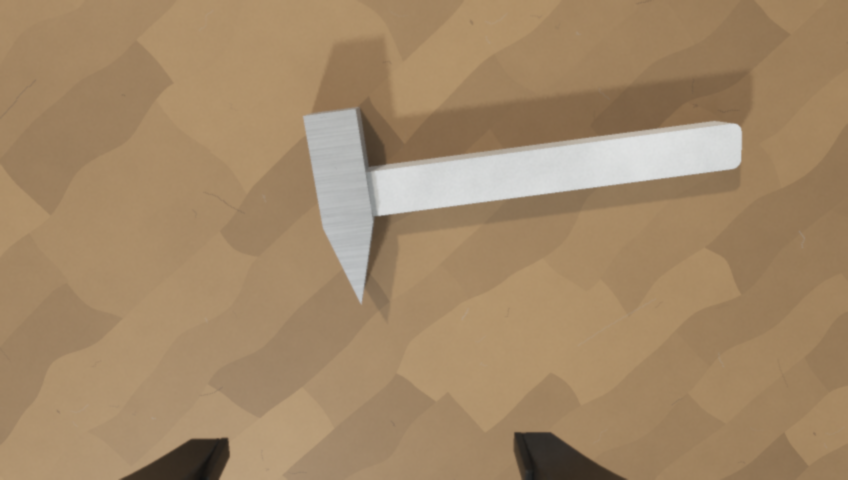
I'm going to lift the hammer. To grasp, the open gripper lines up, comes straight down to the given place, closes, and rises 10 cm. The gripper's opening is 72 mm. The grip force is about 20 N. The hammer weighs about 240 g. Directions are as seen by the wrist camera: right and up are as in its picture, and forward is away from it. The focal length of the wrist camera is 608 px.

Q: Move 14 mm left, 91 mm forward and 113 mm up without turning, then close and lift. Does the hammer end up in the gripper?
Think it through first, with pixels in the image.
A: Open fingertips: (267, 88) and (445, 87)
Their height above the table: 12 mm
Way in: clear.
Between the pads: nothing. They close 5 mm to the side of it.
Answer: No.

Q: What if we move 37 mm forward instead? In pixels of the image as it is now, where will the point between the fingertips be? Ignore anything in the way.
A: (382, 404)

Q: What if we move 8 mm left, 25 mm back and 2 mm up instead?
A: (326, 473)

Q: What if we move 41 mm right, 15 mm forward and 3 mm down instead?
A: (524, 436)

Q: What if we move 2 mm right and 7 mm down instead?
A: (379, 469)
